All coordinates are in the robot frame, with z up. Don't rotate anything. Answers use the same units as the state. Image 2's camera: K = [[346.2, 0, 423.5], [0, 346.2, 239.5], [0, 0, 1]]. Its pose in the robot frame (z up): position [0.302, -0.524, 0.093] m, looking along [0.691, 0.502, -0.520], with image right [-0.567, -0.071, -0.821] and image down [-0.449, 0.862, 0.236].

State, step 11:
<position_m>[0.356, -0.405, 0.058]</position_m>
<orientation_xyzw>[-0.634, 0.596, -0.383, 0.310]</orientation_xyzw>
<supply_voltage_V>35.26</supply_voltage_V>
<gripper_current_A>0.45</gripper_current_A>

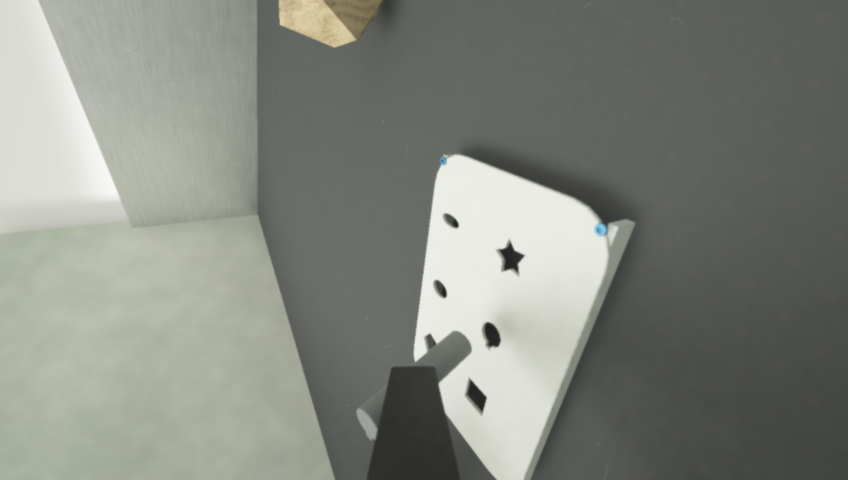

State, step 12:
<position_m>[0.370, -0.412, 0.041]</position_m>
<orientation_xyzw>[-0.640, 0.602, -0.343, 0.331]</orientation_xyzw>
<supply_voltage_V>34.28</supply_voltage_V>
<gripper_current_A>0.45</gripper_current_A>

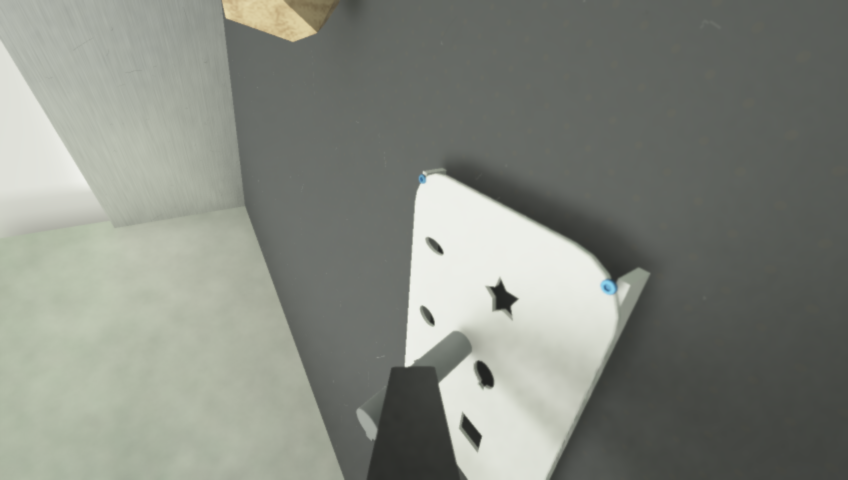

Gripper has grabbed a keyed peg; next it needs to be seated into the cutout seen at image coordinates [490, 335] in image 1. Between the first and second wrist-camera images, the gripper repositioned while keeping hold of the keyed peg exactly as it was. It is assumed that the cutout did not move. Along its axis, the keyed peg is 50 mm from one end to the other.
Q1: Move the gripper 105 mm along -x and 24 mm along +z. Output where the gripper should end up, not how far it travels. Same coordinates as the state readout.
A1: [0.265, -0.412, 0.065]
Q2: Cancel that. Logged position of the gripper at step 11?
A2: [0.356, -0.405, 0.058]
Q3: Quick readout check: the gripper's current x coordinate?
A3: 0.370
